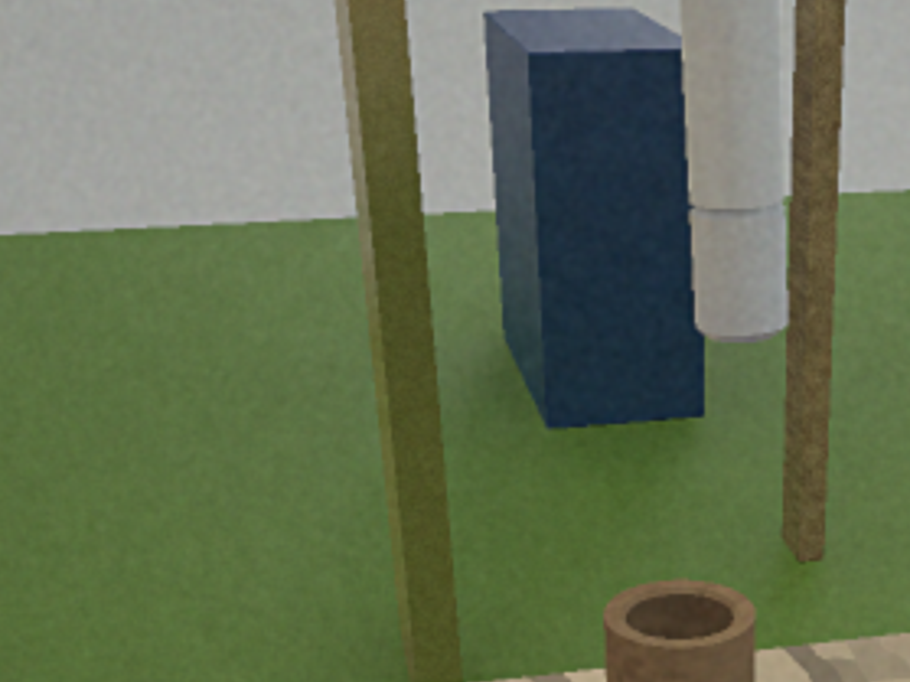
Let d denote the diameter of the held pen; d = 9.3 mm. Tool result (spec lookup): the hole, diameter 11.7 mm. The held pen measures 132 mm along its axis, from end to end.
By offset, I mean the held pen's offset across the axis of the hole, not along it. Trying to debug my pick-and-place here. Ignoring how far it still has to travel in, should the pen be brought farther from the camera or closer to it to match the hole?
Closer

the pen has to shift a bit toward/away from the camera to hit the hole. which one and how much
toward, 3 mm

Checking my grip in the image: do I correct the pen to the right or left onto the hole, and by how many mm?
Left, 6 mm

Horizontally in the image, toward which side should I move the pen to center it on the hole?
The left.

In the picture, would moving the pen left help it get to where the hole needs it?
Yes

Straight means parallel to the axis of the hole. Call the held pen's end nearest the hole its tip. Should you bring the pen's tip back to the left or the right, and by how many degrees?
The left, 3°
